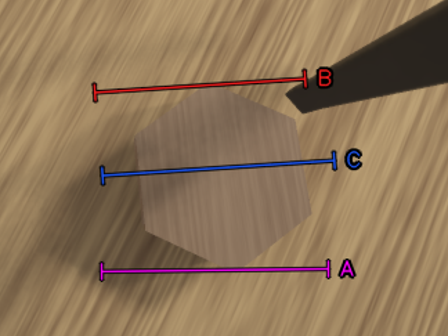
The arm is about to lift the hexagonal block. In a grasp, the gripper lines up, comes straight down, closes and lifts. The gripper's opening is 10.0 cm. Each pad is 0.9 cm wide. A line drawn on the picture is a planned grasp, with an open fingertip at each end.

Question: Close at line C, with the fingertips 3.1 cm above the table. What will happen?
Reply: It's held firmly, and lifts cleanly.
